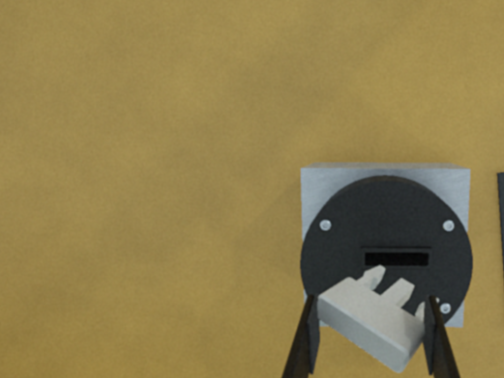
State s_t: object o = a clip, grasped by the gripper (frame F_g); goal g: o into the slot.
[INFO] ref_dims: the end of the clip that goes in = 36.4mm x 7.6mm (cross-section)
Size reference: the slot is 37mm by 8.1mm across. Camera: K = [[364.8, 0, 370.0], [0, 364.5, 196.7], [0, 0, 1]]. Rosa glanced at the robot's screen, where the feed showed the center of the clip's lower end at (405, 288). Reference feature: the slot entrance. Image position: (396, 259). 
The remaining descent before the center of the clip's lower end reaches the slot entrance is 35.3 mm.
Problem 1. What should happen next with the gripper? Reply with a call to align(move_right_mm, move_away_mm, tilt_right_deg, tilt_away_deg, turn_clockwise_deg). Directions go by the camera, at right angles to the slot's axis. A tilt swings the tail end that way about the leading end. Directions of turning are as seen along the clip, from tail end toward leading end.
align(-1.4, -2.9, 26, 7, -21)

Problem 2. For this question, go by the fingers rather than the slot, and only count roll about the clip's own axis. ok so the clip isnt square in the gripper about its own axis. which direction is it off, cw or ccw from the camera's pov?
cw

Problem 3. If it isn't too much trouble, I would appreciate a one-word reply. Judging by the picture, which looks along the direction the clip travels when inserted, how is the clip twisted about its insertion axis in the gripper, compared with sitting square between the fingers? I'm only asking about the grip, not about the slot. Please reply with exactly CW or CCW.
CW

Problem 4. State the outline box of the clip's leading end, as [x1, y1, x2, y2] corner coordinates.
[374, 264, 439, 312]

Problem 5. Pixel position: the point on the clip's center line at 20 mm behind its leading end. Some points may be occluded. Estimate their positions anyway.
(388, 303)

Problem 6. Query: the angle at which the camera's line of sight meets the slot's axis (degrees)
19.1

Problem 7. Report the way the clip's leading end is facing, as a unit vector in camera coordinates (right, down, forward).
[0.45, -0.12, 0.88]

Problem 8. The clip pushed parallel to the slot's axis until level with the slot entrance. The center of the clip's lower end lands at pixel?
(400, 263)
